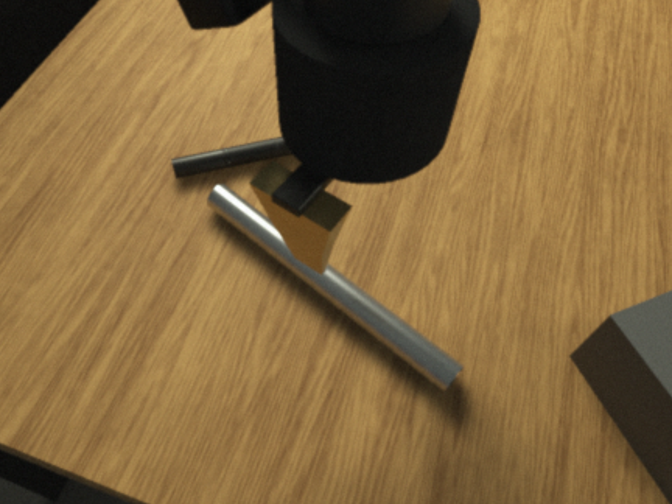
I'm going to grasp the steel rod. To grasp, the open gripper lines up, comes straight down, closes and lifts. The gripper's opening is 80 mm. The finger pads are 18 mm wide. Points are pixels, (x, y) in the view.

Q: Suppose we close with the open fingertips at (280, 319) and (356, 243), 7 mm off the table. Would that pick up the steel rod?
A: Yes.
